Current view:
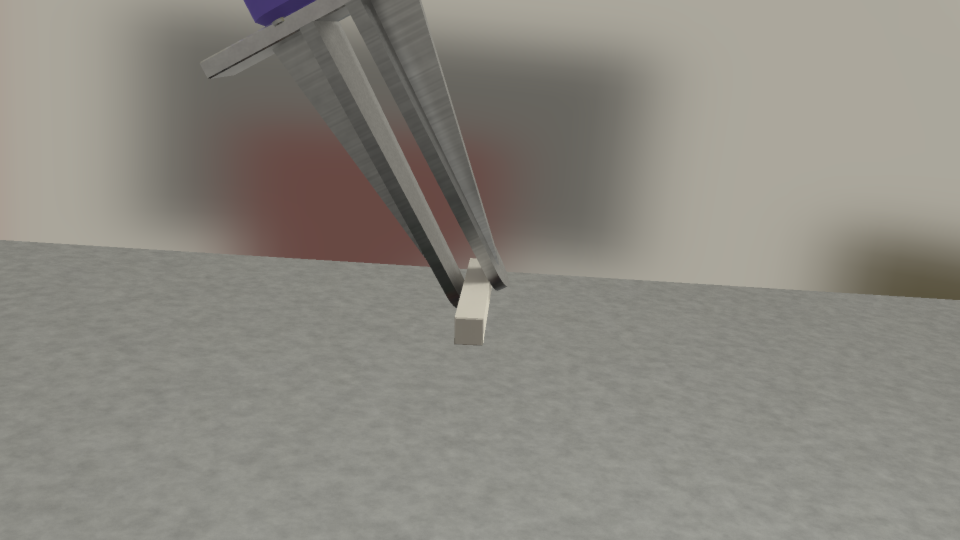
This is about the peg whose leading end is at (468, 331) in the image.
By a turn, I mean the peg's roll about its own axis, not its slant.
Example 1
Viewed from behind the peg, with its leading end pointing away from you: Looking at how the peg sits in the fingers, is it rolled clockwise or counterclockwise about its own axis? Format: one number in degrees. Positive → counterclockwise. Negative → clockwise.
27.8
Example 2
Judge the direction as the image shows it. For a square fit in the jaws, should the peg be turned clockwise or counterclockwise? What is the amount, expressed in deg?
Counterclockwise, 27.8°
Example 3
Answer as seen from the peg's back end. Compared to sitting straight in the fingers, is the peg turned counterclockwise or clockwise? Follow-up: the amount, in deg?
Counterclockwise, 27.8°
